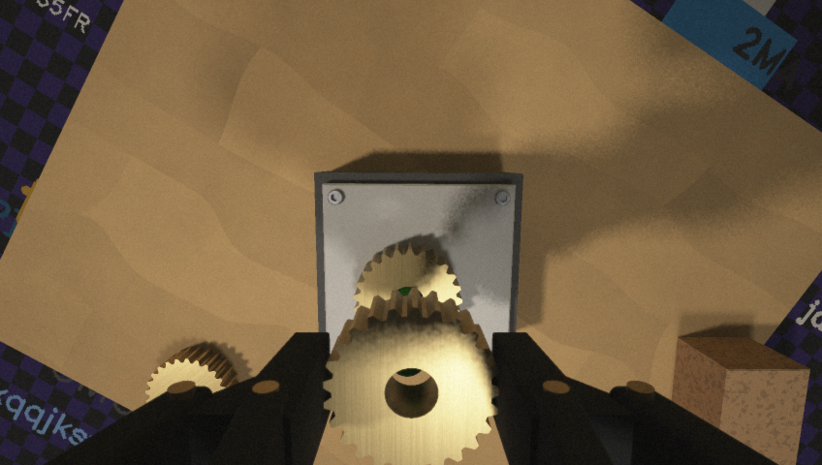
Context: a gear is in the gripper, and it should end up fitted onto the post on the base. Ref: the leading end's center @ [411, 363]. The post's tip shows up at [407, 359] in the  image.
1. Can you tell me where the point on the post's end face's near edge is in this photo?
[407, 342]
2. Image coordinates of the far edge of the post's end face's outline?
[407, 376]
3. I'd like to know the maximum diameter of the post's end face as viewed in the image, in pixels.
36 px
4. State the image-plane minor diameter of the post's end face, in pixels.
34 px
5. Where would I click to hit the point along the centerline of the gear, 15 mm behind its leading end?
[411, 391]
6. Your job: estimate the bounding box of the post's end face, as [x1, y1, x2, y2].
[389, 342, 425, 376]
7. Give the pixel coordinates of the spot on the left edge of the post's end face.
[389, 359]
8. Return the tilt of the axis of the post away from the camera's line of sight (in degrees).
25°
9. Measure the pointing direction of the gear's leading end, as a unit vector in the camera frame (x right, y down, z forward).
[0.00, -0.16, 0.99]
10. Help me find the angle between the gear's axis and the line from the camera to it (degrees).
26°
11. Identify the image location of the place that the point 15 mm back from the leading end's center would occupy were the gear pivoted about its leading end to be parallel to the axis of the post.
[411, 391]
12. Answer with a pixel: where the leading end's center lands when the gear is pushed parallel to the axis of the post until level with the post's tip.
[411, 359]
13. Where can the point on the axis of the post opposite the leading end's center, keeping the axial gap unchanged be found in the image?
[407, 363]
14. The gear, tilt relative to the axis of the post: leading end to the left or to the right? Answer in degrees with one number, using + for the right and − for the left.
0
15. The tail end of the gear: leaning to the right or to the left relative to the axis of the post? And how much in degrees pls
0°
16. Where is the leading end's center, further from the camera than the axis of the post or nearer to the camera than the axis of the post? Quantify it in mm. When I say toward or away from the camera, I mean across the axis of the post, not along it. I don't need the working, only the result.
Further, 0.1 mm
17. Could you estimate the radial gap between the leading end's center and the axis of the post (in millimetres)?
1.2 mm
